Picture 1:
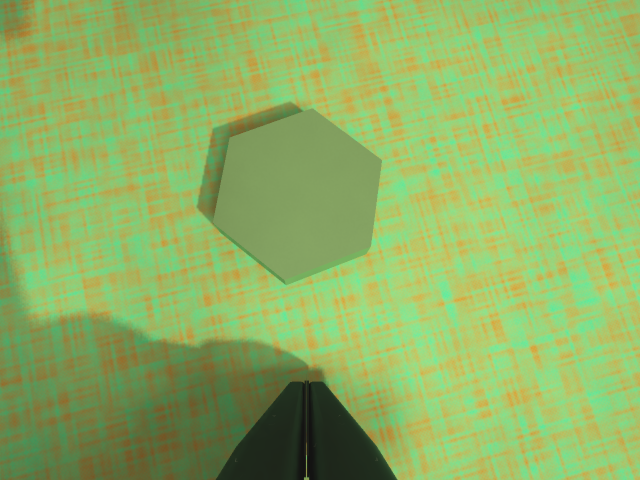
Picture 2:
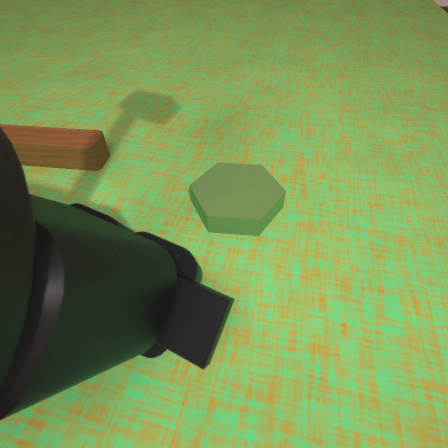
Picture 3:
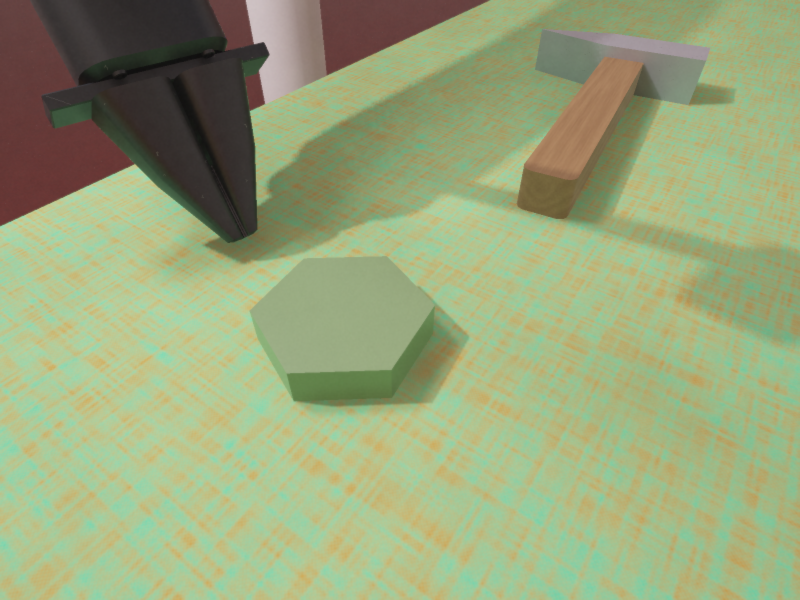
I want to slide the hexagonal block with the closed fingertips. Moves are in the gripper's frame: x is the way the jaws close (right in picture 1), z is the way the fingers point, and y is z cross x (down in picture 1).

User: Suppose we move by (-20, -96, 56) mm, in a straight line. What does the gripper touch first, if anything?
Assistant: The hexagonal block
